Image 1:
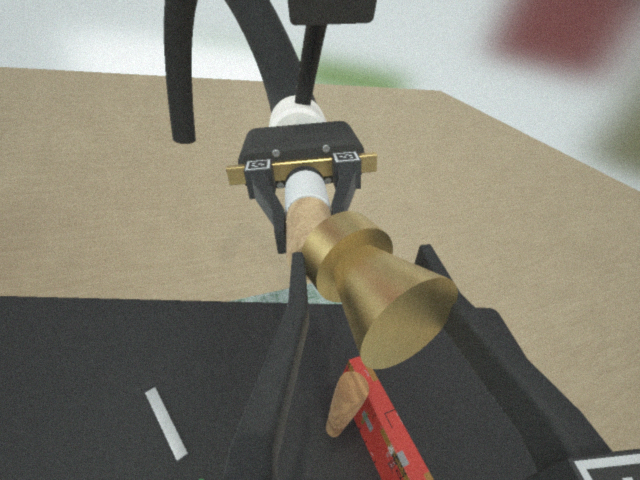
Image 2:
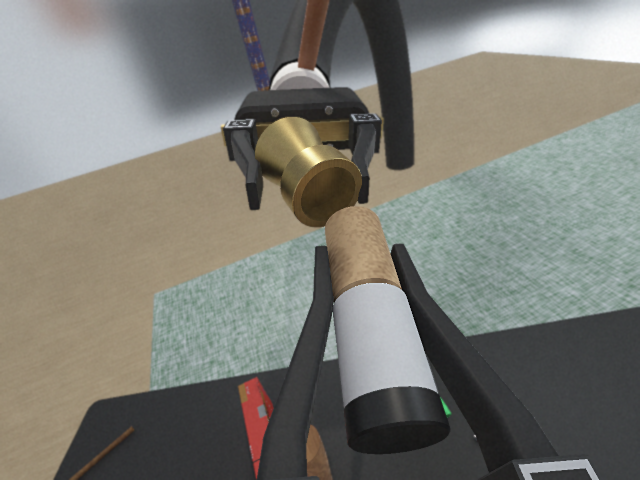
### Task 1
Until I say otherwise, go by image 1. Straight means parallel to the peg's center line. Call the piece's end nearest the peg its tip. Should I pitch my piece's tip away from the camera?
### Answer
Yes.
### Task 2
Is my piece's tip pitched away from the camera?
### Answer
No.
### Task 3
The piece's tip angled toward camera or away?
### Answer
toward
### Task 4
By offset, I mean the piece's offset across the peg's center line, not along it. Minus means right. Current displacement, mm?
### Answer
-10.4 mm
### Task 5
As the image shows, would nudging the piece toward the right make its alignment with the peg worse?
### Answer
Yes
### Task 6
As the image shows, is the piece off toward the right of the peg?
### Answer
Yes
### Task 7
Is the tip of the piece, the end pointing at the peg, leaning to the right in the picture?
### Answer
No
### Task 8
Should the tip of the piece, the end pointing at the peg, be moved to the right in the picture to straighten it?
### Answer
Yes
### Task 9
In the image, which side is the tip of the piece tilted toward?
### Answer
Left
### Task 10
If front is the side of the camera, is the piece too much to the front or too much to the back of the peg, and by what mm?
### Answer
Too much to the front, 10.0 mm.
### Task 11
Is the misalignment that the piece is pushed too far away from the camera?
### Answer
No
